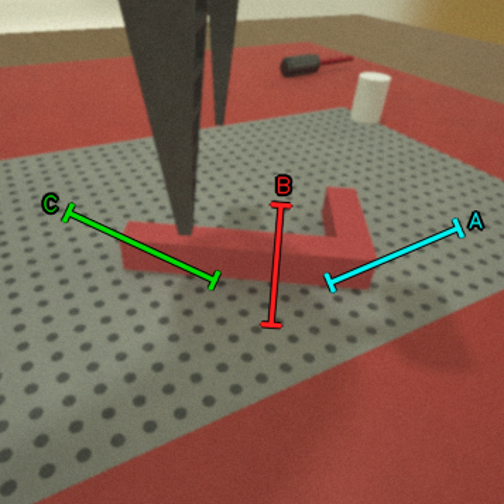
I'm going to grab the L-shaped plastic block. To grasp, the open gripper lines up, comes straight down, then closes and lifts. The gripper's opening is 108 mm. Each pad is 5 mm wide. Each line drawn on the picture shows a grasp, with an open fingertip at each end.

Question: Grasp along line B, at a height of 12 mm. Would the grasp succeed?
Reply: Yes
